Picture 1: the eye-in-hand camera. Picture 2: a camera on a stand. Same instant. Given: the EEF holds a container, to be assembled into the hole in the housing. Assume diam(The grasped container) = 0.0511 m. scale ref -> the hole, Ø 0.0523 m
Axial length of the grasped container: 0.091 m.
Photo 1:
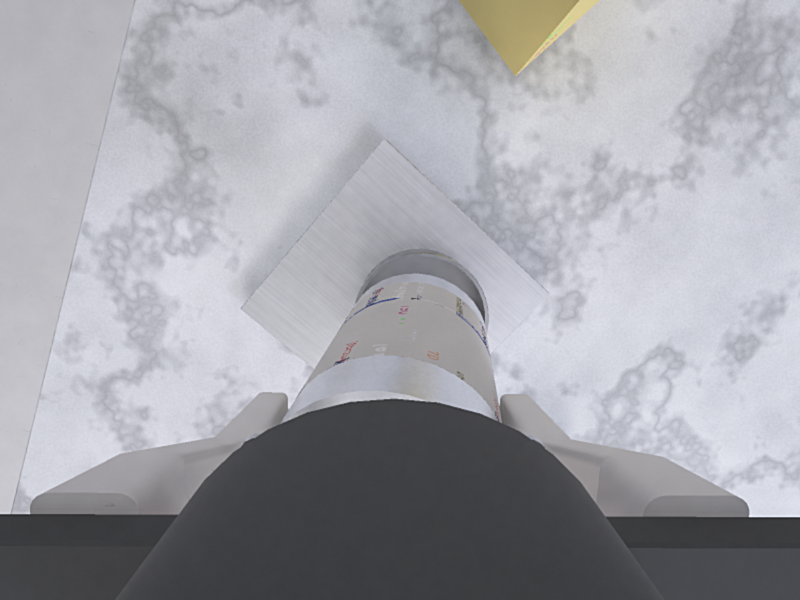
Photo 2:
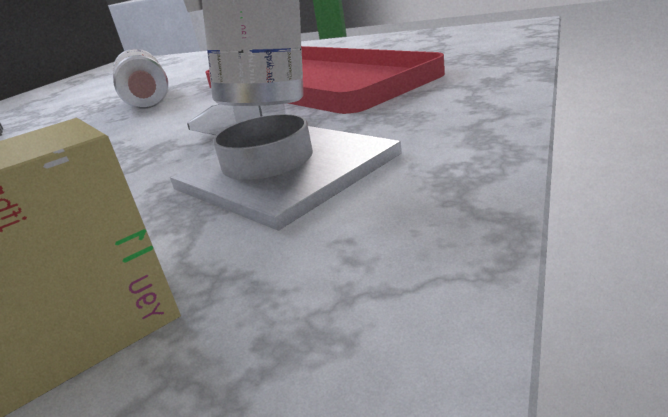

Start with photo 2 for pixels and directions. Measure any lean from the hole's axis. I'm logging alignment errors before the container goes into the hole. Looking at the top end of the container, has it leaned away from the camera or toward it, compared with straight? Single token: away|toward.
away
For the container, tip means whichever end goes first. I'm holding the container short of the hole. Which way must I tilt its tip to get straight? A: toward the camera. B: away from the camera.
B
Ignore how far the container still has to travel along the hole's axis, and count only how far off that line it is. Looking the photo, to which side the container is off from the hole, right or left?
Right
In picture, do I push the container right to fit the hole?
No
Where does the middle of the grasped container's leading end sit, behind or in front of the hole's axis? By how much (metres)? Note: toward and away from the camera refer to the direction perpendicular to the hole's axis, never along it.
0.002 m behind
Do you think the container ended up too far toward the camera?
No
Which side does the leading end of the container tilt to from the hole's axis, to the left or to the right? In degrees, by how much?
9.3° left
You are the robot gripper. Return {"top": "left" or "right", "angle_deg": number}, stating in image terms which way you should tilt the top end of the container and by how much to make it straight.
{"top": "left", "angle_deg": 9.3}
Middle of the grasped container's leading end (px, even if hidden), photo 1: [416, 338]
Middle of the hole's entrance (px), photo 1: [420, 320]
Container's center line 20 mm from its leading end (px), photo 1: [410, 364]
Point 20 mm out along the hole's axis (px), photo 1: [424, 334]
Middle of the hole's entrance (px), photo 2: [260, 130]
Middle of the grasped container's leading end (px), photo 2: [258, 100]
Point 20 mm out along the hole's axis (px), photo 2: [251, 96]
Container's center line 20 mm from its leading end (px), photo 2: [256, 63]
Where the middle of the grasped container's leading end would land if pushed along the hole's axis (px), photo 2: [265, 127]
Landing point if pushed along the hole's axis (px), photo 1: [414, 327]
